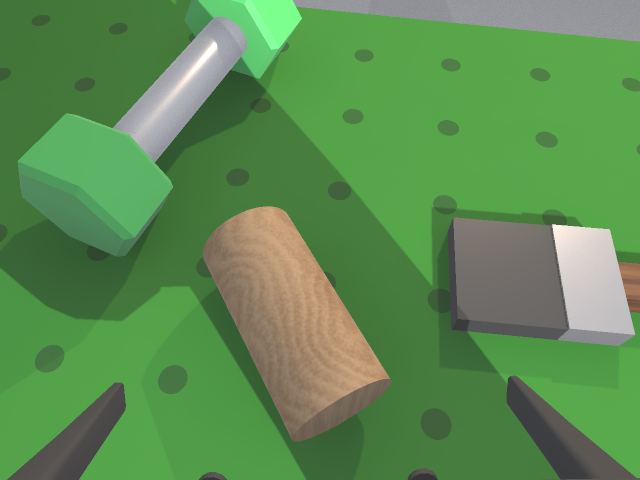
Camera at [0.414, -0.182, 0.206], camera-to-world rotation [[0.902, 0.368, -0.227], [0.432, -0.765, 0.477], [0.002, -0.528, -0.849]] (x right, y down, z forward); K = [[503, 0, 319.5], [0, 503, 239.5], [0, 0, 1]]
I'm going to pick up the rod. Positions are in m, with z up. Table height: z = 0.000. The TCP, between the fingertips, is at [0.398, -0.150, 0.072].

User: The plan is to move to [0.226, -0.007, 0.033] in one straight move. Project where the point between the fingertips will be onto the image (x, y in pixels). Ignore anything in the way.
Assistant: [145, 33]

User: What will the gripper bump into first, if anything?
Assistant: The dumbbell
